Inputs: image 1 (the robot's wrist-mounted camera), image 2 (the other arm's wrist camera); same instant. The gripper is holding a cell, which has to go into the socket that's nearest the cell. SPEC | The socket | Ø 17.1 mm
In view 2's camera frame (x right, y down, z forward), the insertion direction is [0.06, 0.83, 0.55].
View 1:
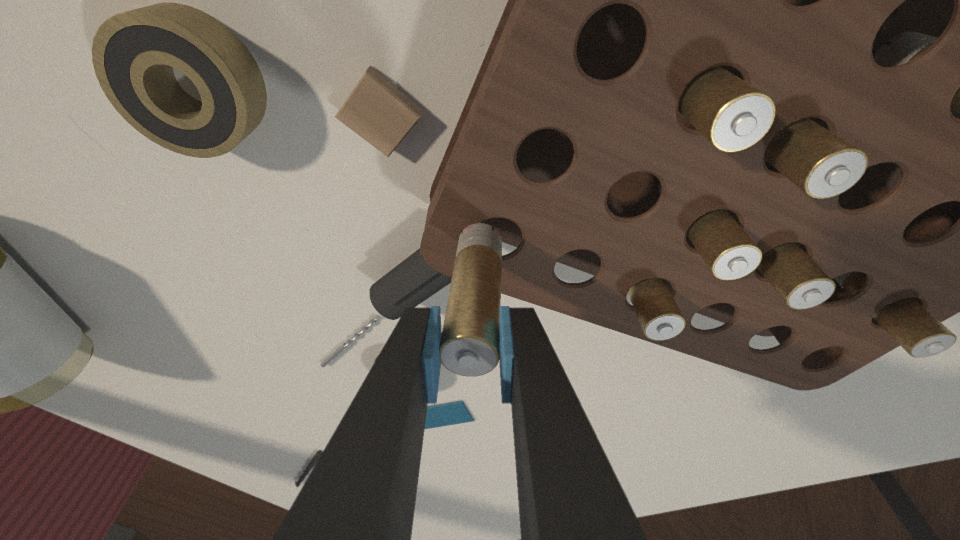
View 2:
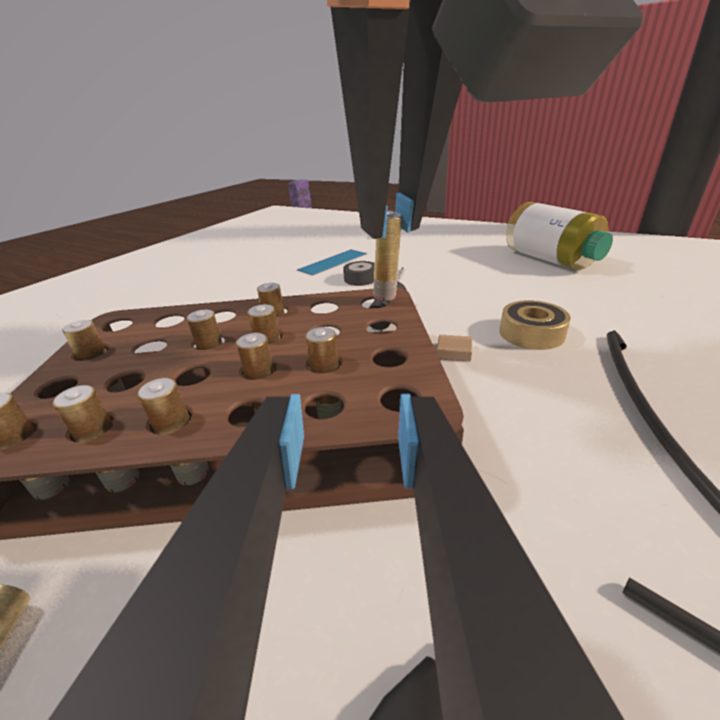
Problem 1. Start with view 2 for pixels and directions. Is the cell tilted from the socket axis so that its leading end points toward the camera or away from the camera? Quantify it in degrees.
Away, 2°

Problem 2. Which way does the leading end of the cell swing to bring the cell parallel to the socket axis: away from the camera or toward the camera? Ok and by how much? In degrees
Toward, 2°

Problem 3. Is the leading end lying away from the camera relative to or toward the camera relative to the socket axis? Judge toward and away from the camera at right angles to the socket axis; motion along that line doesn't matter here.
Away

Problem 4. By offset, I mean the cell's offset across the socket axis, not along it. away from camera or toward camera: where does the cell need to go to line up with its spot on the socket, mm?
toward camera, 1.3 mm

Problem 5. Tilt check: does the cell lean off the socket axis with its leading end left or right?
Left

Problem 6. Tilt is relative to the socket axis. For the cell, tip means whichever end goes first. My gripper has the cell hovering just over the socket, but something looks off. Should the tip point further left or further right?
Further right.
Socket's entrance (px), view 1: [497, 240]
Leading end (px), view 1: [480, 241]
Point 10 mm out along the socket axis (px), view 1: [498, 258]
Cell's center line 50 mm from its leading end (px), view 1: [468, 358]
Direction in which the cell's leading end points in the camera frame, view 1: [0.06, -0.60, 0.80]
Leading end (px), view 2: [384, 296]
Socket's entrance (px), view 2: [375, 302]
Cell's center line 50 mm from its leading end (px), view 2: [389, 214]
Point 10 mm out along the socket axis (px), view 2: [374, 287]
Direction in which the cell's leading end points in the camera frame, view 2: [-0.02, 0.82, 0.58]
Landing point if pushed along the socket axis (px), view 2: [384, 300]
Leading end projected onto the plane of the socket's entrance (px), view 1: [480, 235]
